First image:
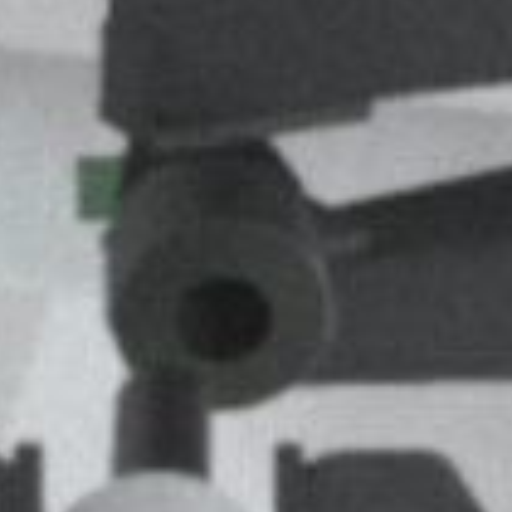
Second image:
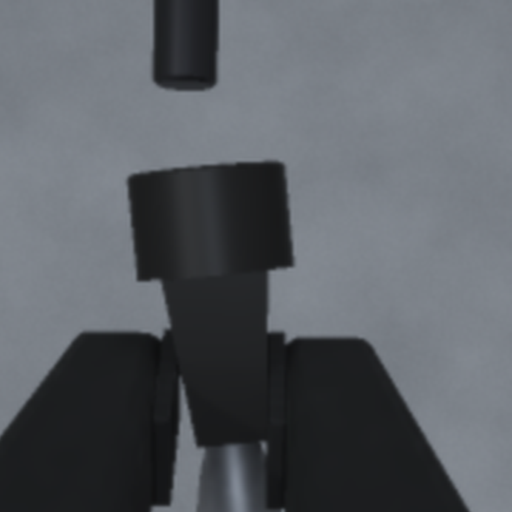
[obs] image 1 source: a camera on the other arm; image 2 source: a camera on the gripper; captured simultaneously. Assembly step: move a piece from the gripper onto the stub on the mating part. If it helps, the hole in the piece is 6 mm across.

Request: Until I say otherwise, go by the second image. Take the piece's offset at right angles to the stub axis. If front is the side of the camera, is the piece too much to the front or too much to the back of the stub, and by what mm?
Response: Too much to the front, 3.6 mm.
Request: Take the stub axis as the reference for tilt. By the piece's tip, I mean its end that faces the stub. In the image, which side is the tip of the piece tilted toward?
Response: Left
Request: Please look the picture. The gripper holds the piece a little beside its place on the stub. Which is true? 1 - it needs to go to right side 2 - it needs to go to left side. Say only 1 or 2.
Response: 2
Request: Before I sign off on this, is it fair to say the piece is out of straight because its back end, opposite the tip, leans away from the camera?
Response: Yes
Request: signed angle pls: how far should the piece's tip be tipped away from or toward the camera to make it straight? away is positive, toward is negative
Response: +5°
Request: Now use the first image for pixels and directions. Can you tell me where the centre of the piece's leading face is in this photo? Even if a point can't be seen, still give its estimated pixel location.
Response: (223, 320)
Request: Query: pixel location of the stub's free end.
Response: (163, 404)
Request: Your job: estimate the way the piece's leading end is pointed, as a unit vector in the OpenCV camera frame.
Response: [0.09, 0.57, -0.81]
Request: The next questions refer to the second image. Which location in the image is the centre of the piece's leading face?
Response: (205, 168)
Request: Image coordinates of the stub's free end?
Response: (184, 85)
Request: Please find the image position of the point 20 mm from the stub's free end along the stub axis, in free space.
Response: (179, 315)
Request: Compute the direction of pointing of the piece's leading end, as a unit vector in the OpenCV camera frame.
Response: [-0.09, -0.99, -0.12]
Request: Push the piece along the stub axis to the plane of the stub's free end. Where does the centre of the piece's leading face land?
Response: (207, 78)
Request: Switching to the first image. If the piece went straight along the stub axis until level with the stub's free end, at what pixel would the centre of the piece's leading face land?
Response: (224, 371)
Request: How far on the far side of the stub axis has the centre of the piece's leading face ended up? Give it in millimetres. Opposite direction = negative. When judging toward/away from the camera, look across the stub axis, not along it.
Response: -2.1
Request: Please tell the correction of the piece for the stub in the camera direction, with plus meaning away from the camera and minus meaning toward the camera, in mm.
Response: +2.1 mm
